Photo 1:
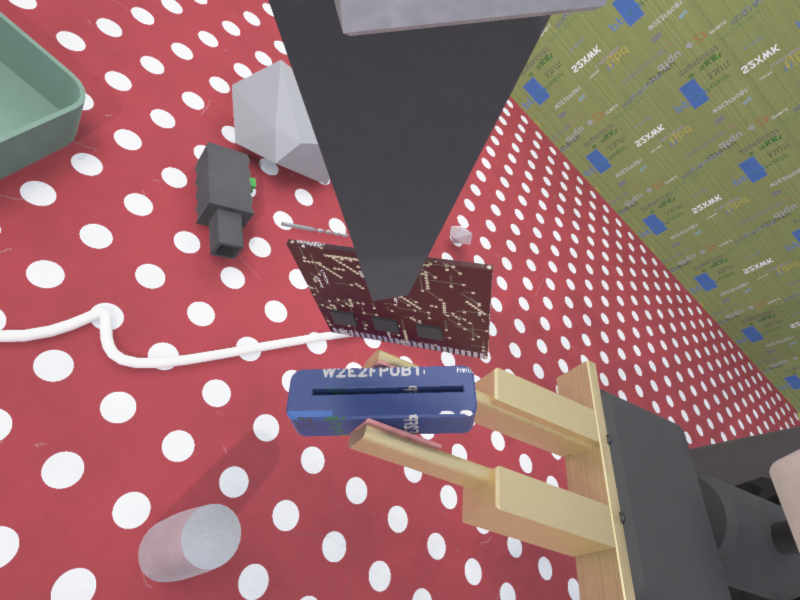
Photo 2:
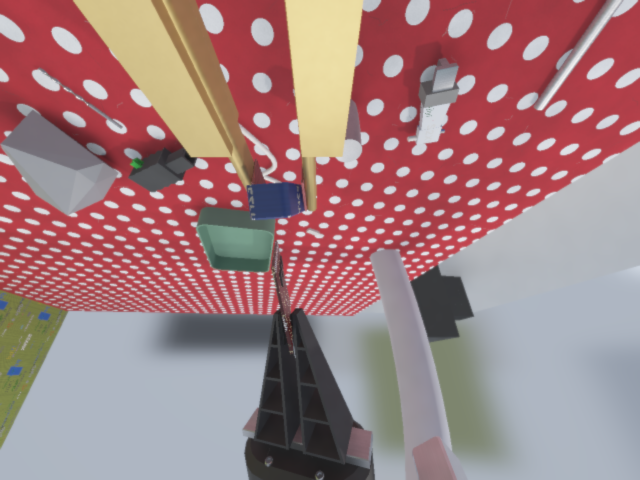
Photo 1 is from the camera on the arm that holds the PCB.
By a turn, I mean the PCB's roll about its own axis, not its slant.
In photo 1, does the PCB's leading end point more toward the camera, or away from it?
away

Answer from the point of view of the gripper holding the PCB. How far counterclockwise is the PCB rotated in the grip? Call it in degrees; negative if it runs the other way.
-26

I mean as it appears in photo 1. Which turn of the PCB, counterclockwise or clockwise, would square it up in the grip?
counterclockwise
